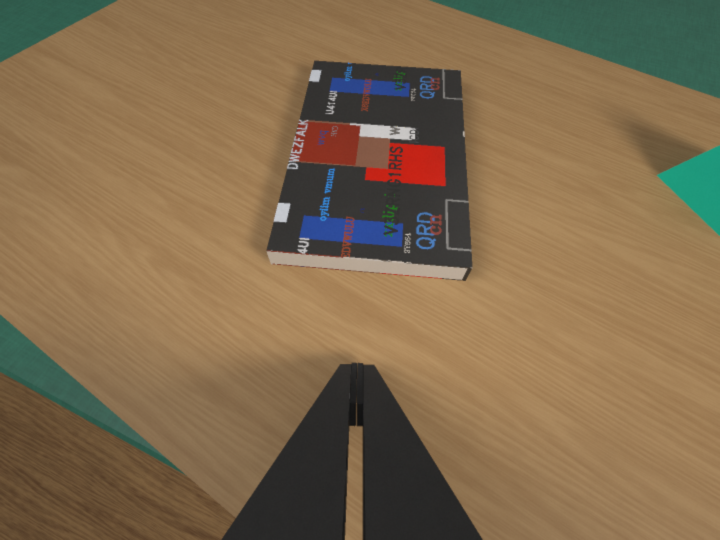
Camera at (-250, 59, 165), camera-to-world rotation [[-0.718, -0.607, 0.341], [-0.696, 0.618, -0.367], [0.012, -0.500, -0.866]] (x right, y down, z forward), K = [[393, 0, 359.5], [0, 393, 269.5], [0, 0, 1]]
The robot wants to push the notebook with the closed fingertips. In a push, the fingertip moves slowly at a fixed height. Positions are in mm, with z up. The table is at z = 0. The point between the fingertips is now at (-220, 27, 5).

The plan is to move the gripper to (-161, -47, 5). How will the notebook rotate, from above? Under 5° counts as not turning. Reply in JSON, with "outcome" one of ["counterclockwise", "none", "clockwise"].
{"outcome": "none"}

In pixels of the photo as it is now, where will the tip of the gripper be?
(374, 195)

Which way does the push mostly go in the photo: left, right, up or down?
up

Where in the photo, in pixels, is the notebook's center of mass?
(378, 154)

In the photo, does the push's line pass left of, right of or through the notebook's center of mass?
Through it

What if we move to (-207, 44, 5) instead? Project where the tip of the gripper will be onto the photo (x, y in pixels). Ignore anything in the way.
(305, 380)

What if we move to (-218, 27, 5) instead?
(353, 369)
